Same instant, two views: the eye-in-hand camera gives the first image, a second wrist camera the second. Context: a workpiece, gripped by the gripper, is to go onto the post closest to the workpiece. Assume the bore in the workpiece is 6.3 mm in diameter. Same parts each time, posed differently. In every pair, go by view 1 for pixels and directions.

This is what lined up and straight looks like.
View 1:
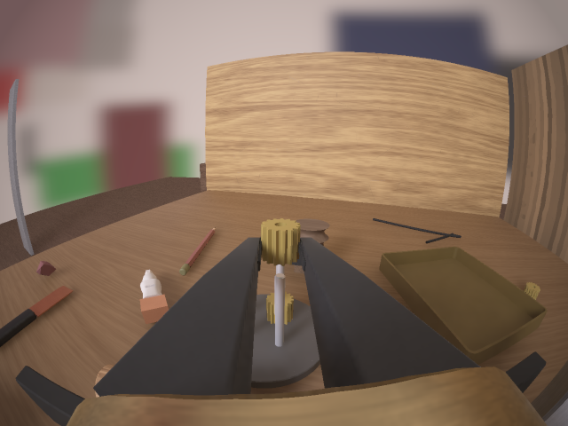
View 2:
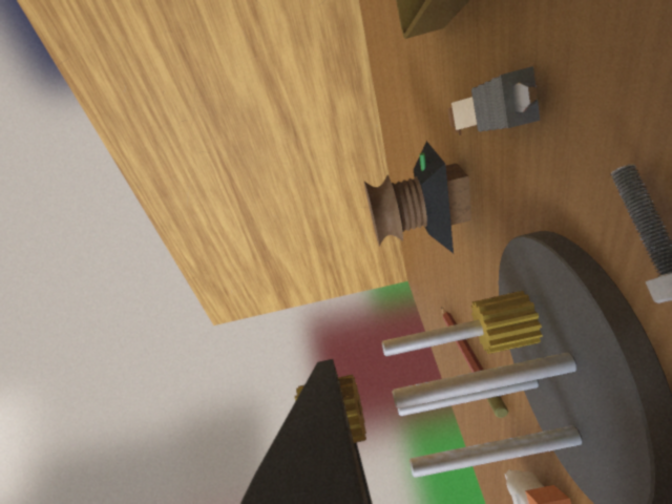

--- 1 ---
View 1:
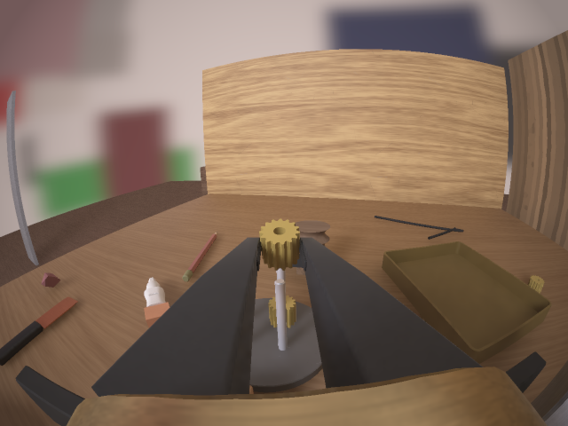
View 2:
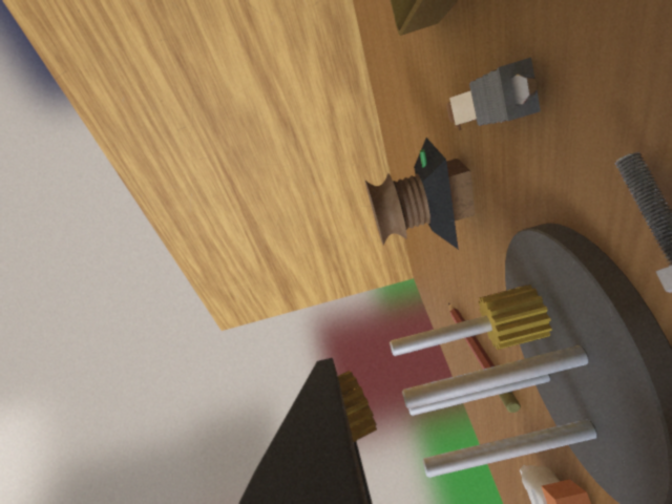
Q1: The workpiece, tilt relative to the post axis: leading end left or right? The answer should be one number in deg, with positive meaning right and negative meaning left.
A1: +0.7
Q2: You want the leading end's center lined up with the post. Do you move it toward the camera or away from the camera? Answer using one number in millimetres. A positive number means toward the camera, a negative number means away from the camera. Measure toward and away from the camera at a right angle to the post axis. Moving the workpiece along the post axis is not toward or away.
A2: +3.7
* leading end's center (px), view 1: (280, 257)
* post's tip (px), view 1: (279, 281)
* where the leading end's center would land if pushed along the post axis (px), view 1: (281, 277)

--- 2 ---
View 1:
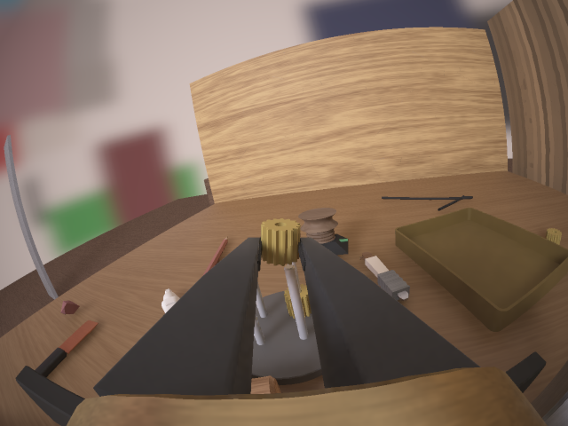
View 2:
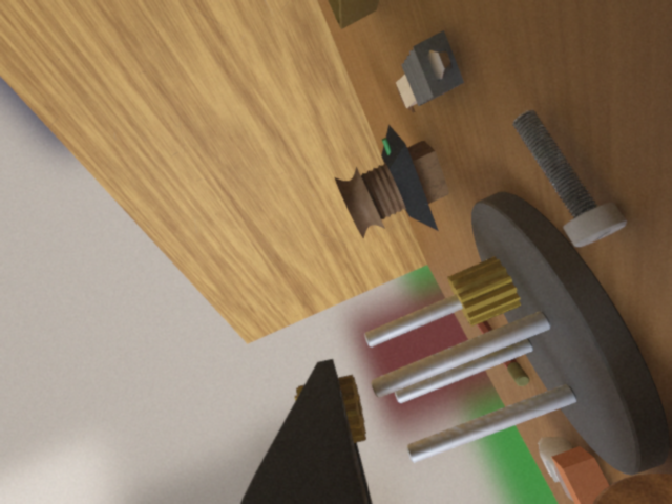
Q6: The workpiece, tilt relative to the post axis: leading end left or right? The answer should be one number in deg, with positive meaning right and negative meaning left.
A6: -11.8
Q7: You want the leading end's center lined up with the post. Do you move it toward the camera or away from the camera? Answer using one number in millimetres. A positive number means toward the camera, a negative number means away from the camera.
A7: -0.3
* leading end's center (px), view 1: (280, 257)
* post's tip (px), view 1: (289, 266)
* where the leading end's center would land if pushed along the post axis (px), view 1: (282, 268)

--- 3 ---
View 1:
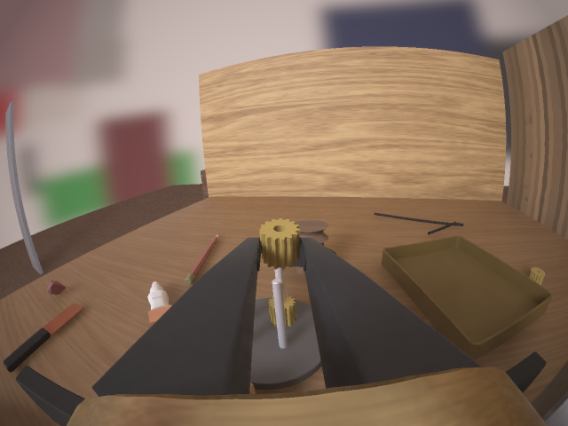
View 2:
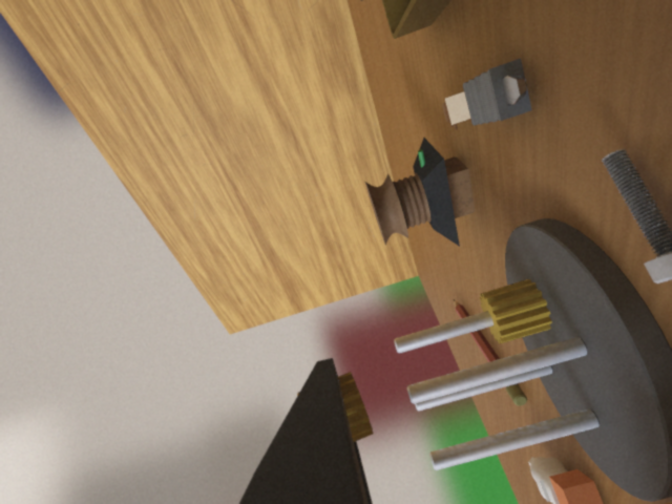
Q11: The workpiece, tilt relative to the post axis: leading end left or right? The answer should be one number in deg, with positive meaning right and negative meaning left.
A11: -1.7
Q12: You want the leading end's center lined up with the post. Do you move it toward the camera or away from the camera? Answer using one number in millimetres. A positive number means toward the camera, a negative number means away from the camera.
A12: -1.0
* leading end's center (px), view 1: (280, 257)
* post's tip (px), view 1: (277, 280)
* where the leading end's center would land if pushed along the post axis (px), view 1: (282, 280)

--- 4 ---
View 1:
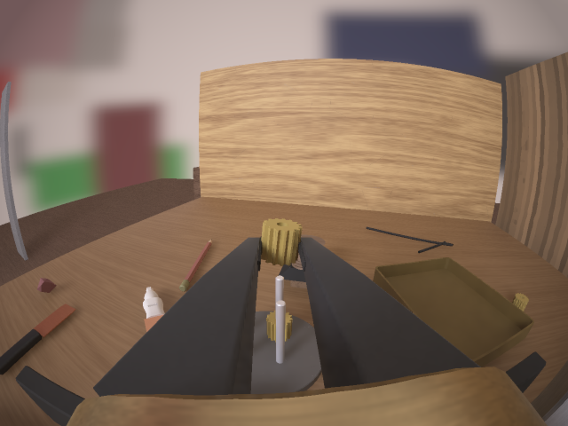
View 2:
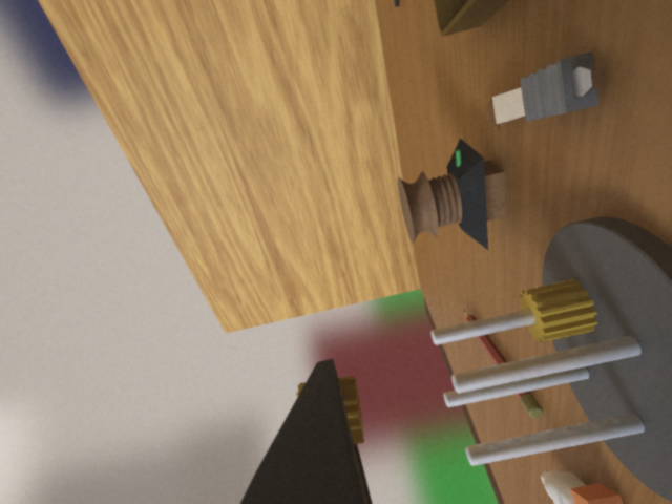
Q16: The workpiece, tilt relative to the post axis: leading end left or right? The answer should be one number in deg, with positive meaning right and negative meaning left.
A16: -5.2
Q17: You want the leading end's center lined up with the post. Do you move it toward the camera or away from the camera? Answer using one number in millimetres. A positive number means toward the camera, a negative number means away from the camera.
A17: -0.4
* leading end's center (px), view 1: (278, 257)
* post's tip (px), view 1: (280, 302)
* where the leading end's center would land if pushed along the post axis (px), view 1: (278, 302)

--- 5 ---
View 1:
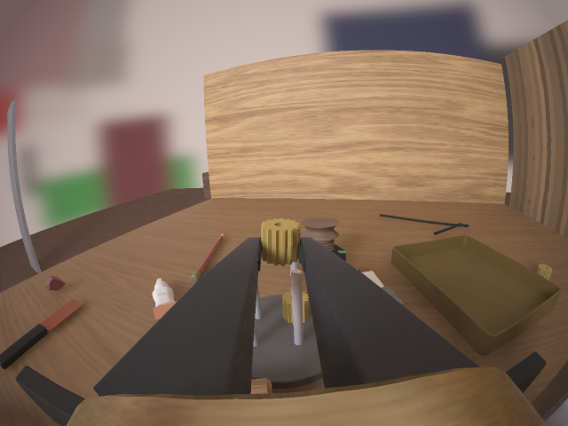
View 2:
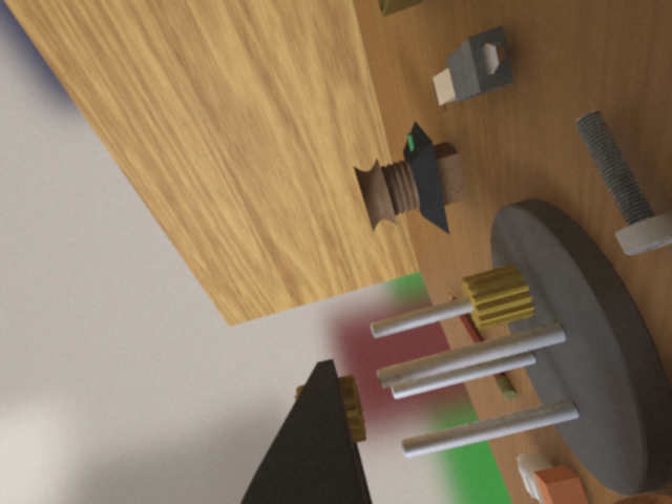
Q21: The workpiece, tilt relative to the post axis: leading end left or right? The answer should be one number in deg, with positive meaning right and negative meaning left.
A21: -4.0
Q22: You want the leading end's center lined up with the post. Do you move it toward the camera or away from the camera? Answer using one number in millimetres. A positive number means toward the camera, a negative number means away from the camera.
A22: +0.2
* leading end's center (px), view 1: (280, 257)
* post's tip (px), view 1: (296, 271)
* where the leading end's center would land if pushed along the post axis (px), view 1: (281, 271)
